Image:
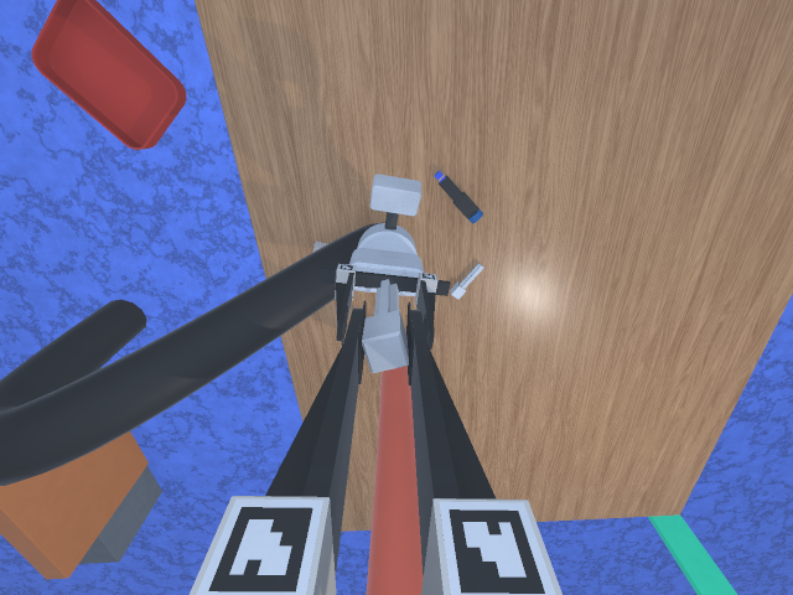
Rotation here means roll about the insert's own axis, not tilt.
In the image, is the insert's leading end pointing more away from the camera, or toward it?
away

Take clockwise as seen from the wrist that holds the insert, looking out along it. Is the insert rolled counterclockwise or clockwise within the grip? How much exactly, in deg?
counterclockwise, 16°

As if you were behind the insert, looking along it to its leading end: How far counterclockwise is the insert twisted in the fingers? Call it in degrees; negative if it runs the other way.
16
